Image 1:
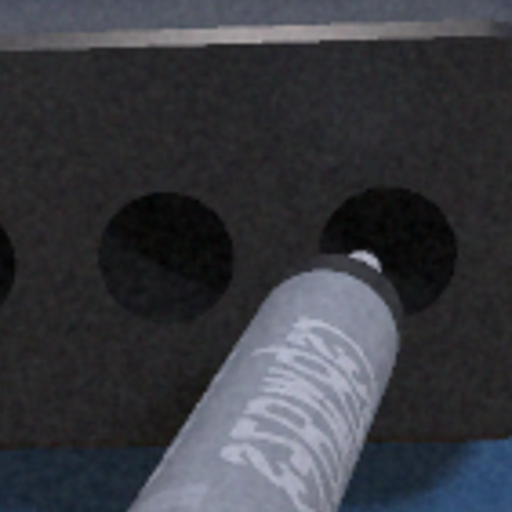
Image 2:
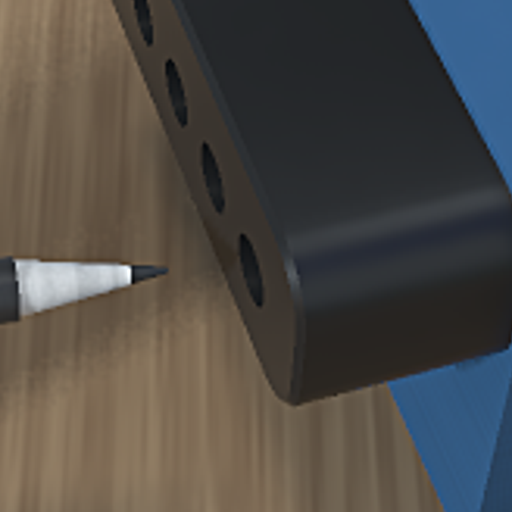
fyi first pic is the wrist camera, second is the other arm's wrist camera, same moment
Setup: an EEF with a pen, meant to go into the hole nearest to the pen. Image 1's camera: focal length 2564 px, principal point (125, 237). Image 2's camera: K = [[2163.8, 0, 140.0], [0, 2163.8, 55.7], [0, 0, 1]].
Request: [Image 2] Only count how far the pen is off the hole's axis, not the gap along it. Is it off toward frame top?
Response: Yes
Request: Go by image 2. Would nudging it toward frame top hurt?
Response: Yes
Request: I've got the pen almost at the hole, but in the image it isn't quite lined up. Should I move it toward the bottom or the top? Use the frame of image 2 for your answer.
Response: bottom
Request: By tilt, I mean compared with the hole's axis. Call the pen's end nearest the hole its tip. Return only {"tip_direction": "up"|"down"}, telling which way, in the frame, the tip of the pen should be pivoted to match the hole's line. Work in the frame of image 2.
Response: {"tip_direction": "up"}
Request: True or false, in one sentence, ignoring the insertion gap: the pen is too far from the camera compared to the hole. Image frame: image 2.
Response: False, it is not too far from the camera.
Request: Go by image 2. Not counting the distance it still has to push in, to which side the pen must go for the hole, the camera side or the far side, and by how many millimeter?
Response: To the far side, 1.5 mm.
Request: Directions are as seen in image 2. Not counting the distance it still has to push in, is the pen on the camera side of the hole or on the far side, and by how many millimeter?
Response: On the camera side, 1.5 mm.
